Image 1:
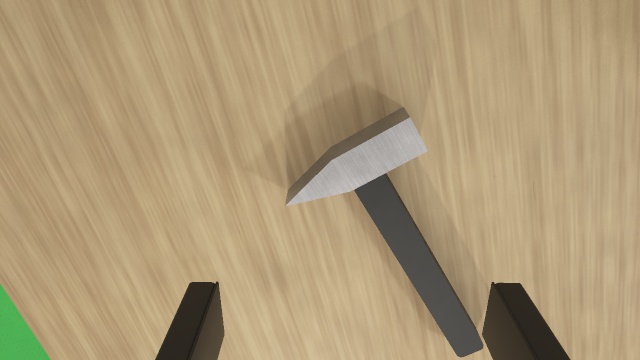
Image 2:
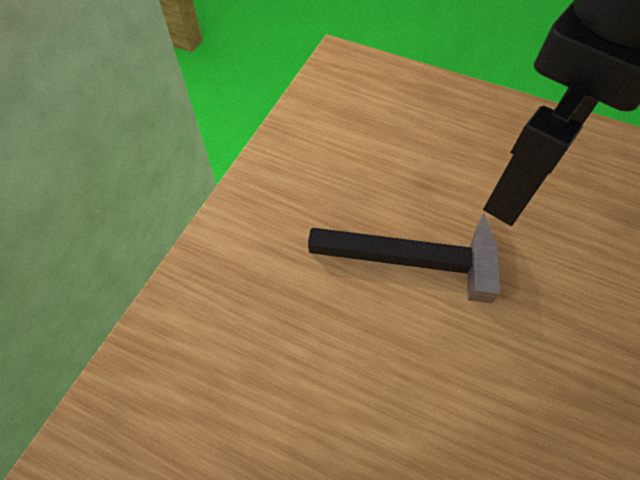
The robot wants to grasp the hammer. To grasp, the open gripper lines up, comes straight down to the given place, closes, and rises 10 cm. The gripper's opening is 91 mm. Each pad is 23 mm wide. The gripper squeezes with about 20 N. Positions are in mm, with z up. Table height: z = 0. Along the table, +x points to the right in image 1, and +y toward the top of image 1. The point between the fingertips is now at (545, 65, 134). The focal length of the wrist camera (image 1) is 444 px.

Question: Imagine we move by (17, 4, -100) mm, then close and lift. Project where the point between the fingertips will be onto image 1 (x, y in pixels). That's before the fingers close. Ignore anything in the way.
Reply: (374, 181)

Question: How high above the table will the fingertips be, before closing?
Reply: 35 mm

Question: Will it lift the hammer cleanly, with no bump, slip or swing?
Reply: No.
